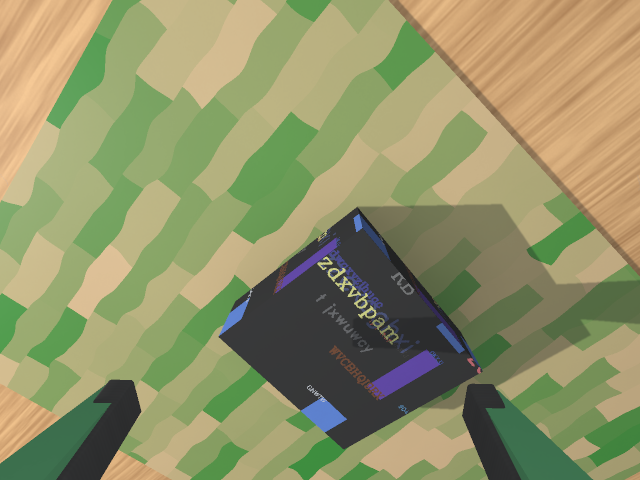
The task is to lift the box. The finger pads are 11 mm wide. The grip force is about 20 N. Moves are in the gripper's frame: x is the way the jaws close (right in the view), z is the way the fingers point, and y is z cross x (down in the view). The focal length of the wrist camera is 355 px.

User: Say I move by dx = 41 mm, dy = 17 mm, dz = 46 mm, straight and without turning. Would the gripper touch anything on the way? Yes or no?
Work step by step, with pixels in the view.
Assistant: Path of the gripper's tip: (299, 398) to (399, 348)
Height above the table: 63 mm to 17 mm
After 50 mm, a finger hits the box at (261, 367).
Answer: Yes

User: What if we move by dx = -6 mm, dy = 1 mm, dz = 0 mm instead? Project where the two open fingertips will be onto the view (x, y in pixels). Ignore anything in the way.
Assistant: (120, 398) and (443, 403)
